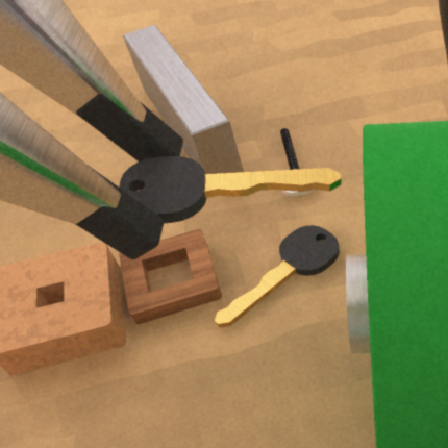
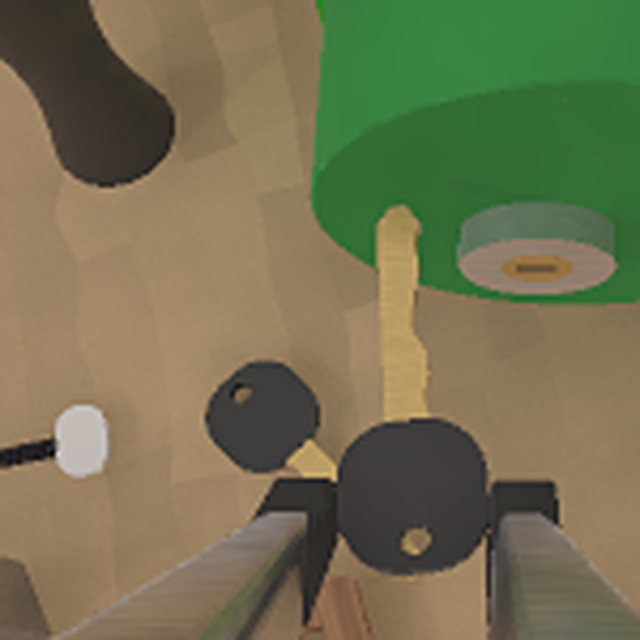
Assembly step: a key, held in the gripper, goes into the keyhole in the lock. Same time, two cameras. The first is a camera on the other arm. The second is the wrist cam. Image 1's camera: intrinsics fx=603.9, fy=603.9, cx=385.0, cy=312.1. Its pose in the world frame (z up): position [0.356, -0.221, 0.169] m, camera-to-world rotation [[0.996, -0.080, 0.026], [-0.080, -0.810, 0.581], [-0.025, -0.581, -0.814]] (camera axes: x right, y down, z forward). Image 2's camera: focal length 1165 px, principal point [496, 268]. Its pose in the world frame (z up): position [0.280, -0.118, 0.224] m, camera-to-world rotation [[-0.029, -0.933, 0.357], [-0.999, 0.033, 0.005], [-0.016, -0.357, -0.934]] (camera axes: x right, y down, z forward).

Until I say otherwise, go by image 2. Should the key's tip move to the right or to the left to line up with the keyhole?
Right

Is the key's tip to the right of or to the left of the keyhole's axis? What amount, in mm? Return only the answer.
Left, 22.4 mm

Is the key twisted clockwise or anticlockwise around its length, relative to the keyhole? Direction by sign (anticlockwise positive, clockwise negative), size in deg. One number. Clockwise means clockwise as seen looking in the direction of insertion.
0

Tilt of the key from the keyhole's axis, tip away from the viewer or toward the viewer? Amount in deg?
Away, 4 deg

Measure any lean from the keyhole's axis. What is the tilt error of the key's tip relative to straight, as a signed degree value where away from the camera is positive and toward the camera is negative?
+4°

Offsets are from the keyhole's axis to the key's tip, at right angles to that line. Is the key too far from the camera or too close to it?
Too close to the camera, by 24.3 mm.

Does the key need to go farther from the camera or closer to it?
Farther from the camera, by 24.3 mm.

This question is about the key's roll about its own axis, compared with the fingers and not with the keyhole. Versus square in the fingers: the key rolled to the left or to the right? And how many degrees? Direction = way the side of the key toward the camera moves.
0 deg

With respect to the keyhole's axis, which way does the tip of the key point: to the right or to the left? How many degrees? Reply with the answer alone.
Left, 5 deg
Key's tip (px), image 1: [340, 179]
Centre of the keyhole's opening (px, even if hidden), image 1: [349, 304]
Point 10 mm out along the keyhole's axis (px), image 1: [312, 306]
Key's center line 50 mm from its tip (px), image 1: [137, 190]
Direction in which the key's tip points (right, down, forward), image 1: [0.99, -0.08, 0.12]
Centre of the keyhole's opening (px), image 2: [537, 268]
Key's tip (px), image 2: [398, 209]
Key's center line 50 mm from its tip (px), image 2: [416, 542]
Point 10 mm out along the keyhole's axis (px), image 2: [537, 324]
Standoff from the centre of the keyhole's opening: 0.3 mm
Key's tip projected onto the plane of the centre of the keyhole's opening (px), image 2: [398, 207]
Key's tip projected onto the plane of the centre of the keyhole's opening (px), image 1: [341, 179]
